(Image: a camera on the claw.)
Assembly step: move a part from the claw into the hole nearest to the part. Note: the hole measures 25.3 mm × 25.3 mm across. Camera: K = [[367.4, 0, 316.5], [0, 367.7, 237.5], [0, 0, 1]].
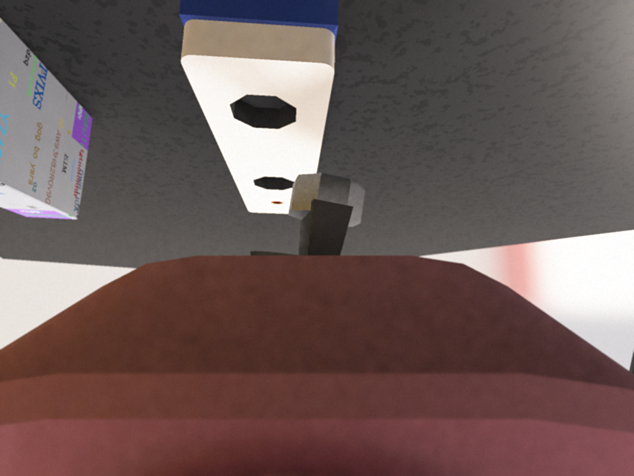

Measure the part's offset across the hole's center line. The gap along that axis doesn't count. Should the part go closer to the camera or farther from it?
Farther
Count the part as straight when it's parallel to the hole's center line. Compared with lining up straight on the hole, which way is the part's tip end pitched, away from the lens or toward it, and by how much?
Toward the lens, 4.1°
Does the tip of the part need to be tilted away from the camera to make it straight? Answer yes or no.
yes
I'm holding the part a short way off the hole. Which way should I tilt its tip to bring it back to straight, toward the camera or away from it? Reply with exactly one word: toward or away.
away
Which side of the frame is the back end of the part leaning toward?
Left
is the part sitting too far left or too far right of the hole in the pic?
too far right
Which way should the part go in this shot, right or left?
It should go left.
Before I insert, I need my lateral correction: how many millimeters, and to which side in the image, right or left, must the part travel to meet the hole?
25.1 mm, left
